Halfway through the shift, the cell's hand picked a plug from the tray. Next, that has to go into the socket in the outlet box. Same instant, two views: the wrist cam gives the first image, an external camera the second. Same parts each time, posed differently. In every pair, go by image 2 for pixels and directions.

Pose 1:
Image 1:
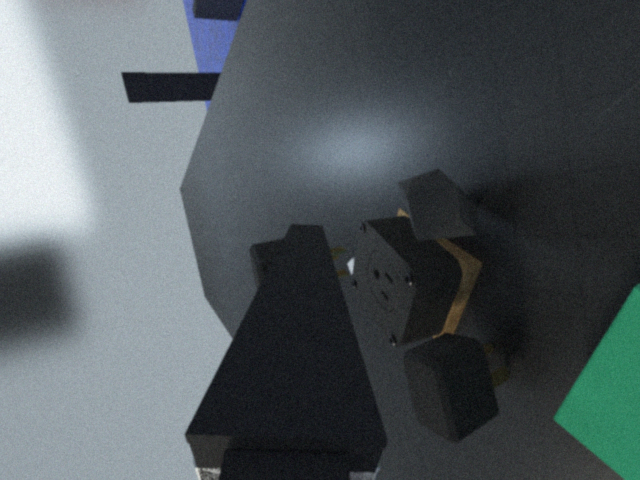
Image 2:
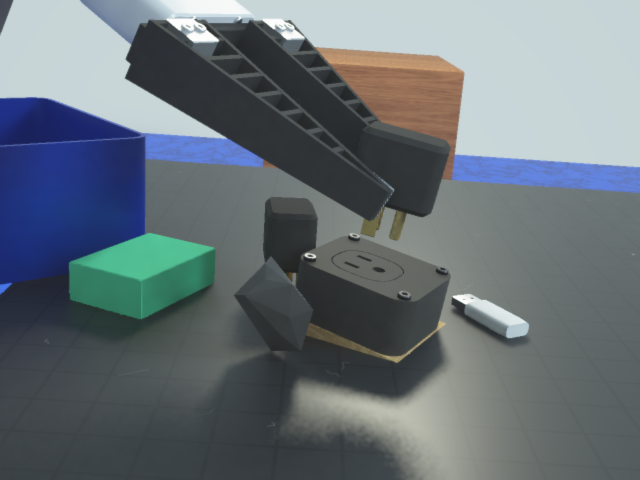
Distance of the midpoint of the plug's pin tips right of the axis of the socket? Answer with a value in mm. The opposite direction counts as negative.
2.8

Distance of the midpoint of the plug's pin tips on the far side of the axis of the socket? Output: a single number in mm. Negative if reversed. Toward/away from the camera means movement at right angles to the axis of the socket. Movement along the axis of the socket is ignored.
-16.1

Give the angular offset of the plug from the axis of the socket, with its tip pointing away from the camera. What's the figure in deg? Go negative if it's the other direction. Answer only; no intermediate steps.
-3
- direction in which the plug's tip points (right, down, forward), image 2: [-0.23, 0.92, 0.31]

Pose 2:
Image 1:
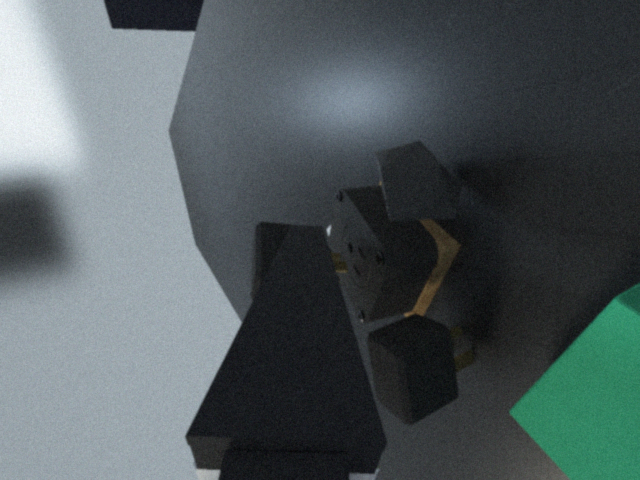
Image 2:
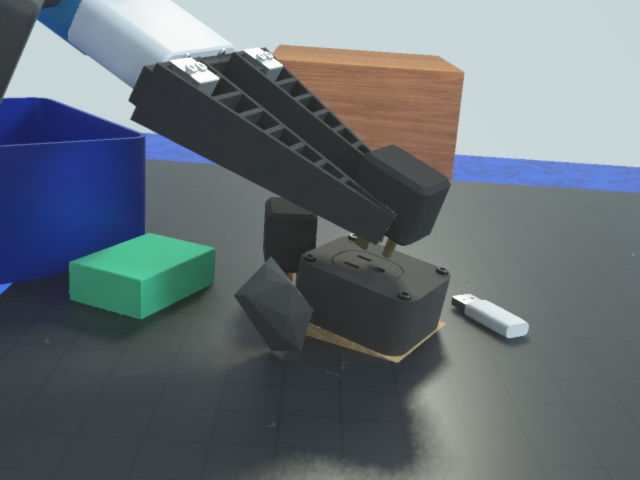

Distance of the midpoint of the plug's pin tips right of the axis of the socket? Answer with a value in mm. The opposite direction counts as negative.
2.5

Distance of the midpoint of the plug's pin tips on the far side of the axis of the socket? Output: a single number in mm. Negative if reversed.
6.3

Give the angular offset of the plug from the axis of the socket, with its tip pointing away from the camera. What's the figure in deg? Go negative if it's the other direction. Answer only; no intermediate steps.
11
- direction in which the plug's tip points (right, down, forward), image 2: [-0.27, 0.80, 0.53]

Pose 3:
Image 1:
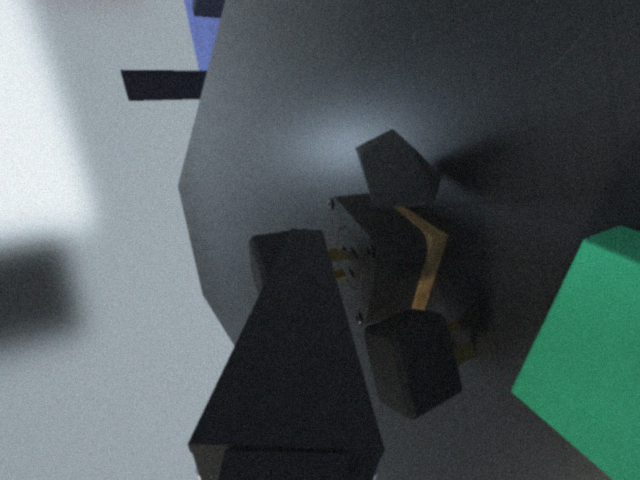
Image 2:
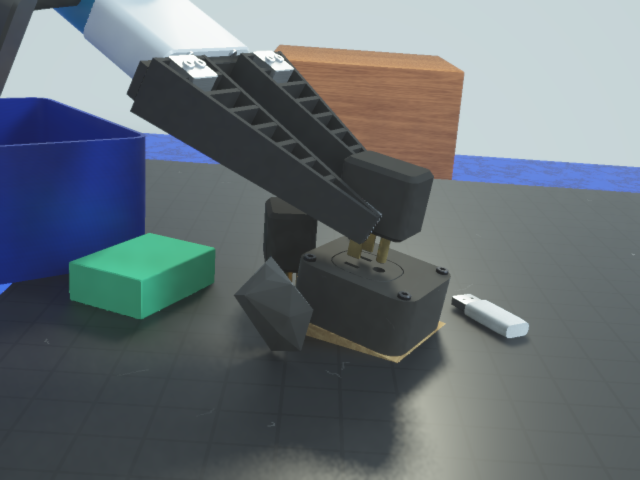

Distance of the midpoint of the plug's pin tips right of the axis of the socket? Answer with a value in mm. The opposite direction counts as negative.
0.0

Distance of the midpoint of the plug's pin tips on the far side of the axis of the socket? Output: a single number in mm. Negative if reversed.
0.0

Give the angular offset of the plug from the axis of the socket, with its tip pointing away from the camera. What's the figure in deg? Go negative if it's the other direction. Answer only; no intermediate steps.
0
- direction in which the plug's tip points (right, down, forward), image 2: [-0.18, 0.92, 0.36]
